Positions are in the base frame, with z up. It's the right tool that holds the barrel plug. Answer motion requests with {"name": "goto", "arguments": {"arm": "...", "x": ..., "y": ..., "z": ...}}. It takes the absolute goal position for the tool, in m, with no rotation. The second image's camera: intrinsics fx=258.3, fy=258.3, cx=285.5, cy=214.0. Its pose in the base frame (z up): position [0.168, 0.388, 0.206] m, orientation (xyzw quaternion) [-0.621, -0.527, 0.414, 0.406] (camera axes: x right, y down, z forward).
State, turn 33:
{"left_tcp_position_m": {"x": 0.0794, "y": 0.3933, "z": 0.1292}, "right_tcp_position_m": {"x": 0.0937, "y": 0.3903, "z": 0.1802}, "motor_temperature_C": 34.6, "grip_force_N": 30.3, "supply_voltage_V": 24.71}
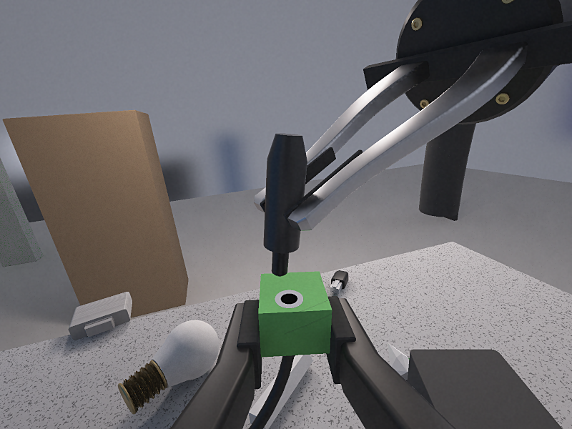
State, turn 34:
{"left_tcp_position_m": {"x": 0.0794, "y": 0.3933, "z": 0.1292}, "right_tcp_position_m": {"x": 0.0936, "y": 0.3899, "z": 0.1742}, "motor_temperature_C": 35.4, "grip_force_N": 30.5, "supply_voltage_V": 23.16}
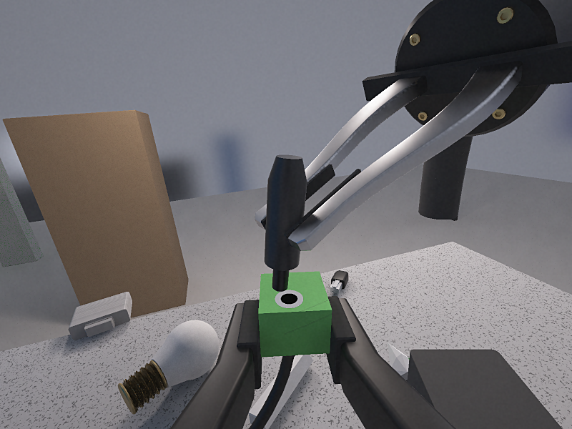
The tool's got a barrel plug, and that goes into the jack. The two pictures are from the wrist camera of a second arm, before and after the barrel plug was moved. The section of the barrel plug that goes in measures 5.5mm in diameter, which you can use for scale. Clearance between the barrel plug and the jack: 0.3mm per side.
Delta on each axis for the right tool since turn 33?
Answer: {"x": -0.0001, "y": -0.0004, "z": -0.0060}
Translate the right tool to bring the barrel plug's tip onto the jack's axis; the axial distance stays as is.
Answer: {"name": "goto", "arguments": {"arm": "right", "x": 0.0925, "y": 0.3932, "z": 0.1740}}
